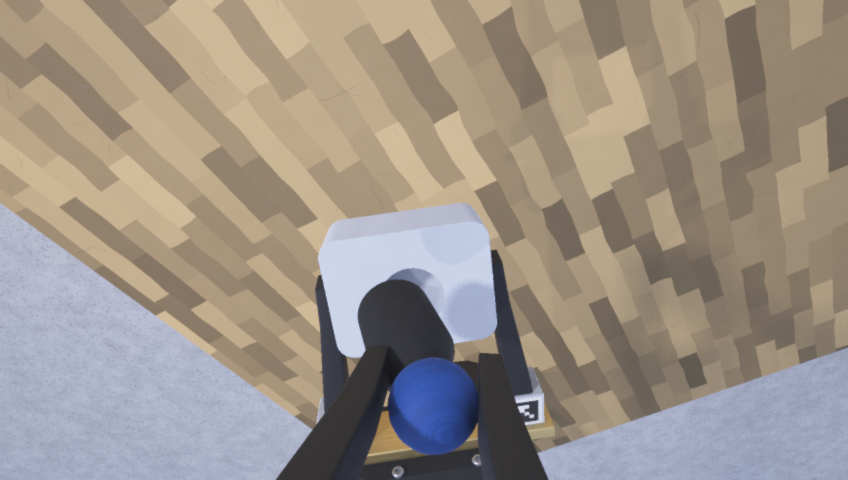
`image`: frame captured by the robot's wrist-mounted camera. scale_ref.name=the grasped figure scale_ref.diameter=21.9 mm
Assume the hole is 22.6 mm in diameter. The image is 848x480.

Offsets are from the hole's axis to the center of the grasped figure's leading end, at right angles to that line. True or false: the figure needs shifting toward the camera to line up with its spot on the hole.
False

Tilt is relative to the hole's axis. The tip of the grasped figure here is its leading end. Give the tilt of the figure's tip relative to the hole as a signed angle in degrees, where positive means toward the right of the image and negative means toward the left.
-11.0°

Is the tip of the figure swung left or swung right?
It's swung left.

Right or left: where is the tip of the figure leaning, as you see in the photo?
left

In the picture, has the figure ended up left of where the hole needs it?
Yes

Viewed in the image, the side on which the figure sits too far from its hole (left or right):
Left

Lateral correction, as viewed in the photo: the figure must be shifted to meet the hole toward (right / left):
Right
